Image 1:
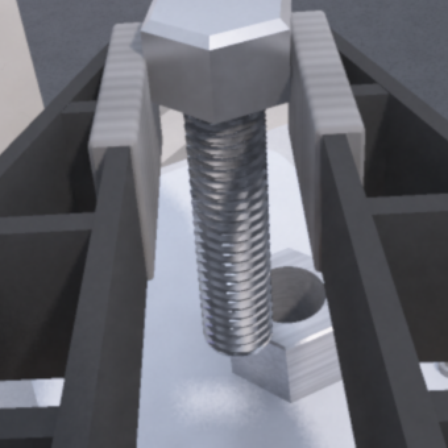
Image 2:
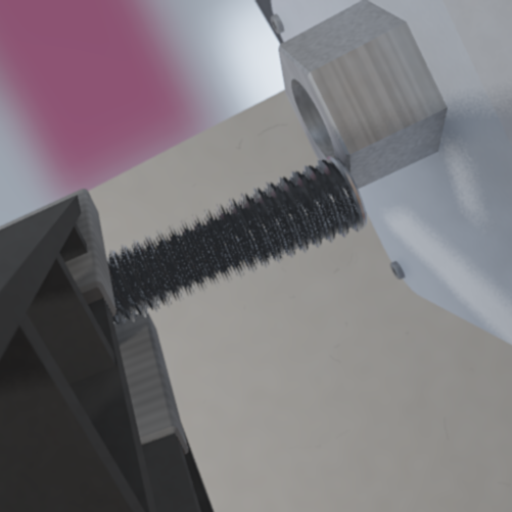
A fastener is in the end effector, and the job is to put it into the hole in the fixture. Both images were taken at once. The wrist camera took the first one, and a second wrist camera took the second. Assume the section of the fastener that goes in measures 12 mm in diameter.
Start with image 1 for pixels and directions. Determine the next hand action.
Swing the fastener's tail end 3° left, pivoting on its leading end. Shift the fastener 9.1 mm right and 7.8 mm away from the camera. Then guide it straight in.
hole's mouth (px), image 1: [287, 293]
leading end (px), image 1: [237, 331]
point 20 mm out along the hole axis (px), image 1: [278, 203]
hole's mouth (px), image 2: [312, 120]
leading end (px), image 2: [348, 191]
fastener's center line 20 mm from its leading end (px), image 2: [215, 246]
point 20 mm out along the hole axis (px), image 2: [187, 183]
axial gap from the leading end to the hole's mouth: 0.5 mm
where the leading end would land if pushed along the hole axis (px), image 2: [352, 189]
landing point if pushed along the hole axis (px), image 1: [238, 333]
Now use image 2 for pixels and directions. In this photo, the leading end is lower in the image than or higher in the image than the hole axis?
lower
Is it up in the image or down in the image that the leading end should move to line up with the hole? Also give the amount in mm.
11.6 mm up
